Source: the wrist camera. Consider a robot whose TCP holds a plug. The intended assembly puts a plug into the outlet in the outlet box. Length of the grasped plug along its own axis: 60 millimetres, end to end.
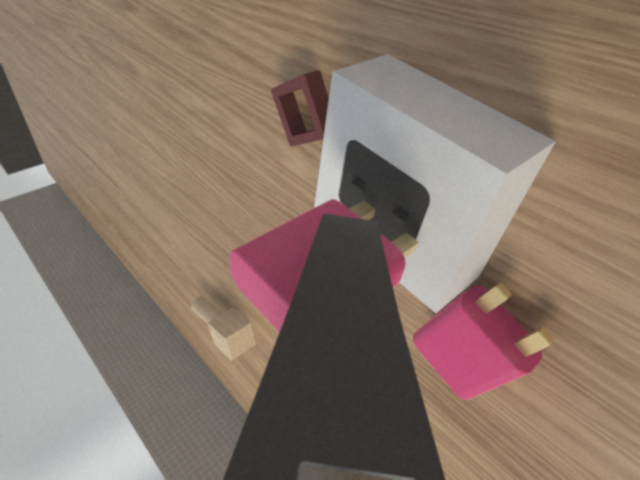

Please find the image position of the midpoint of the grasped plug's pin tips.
(390, 223)

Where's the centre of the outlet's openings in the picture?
(379, 197)

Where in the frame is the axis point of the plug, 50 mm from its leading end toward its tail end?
(289, 286)

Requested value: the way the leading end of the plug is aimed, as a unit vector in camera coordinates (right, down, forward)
[0.74, -0.42, 0.53]

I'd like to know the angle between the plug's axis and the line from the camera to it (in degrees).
49°

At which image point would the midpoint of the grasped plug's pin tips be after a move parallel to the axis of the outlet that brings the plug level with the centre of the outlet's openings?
(393, 221)

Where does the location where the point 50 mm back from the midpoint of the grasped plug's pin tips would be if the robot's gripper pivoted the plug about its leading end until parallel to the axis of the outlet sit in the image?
(289, 286)

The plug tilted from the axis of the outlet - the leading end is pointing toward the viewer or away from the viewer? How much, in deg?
0°

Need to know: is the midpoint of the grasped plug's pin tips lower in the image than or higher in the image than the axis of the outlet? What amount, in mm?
lower, 11 mm

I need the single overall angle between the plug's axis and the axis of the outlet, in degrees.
0°
